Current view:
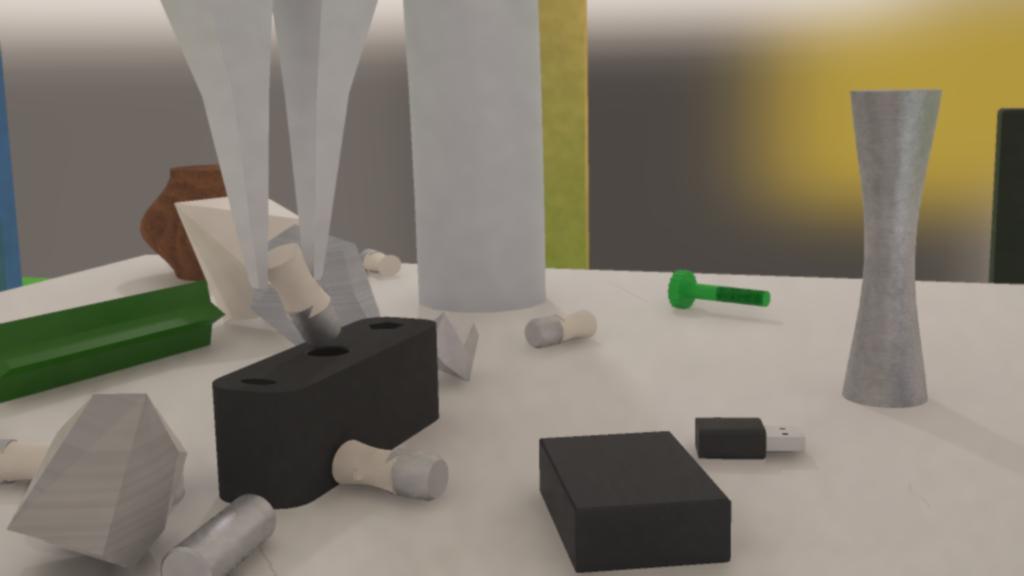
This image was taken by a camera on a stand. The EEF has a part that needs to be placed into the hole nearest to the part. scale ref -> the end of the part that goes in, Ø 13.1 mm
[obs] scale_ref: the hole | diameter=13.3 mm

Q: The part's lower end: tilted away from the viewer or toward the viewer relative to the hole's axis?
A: Away
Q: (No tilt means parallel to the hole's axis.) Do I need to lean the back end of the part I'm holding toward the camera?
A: No.
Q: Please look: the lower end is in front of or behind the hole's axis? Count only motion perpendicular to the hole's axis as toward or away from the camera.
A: Behind
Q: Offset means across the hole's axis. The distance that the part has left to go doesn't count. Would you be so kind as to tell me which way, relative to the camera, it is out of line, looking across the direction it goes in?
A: Away from the camera
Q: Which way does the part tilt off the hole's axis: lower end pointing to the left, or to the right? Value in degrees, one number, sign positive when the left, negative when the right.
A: -25.0
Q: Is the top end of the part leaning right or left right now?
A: Left
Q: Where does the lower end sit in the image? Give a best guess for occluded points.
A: (325, 335)
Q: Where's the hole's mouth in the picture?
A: (328, 351)
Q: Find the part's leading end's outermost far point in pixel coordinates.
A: (323, 327)
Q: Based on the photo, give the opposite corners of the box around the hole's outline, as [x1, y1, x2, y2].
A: [306, 346, 349, 356]
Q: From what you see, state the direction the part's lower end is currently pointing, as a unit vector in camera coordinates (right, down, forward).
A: [0.39, 0.79, 0.48]
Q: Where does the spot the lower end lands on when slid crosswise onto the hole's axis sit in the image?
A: (327, 337)
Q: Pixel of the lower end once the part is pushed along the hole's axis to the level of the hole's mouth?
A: (326, 348)
